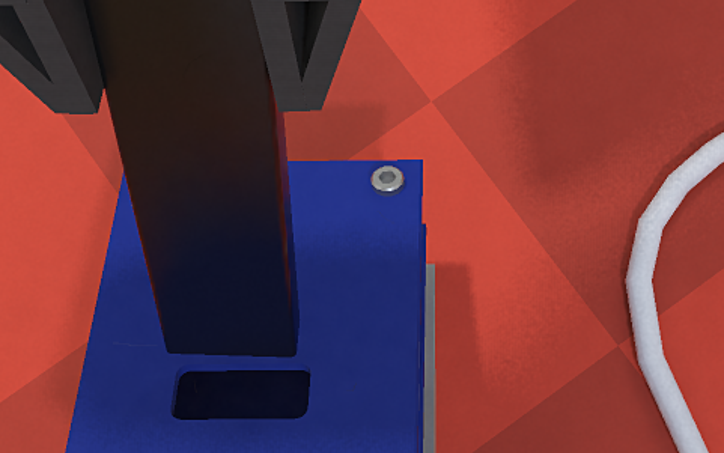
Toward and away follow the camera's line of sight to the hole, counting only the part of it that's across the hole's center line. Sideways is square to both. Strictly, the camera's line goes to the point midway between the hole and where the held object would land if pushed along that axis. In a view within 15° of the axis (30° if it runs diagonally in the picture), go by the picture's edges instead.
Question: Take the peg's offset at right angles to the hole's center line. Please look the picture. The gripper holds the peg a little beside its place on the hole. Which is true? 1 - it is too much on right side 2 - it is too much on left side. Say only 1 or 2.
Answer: 1
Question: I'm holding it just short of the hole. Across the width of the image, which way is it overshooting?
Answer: To the right.
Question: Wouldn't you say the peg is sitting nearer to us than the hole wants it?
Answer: No
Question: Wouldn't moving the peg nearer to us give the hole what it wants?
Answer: Yes
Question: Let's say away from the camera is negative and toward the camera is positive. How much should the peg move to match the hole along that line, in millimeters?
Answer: +3.2 mm
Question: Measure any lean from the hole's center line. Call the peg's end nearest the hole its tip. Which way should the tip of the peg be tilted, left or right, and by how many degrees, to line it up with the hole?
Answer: Right, 5 degrees
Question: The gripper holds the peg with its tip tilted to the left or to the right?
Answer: The tip is tilted to the left.
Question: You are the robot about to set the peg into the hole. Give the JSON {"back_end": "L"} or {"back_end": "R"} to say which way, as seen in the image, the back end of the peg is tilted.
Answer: {"back_end": "R"}
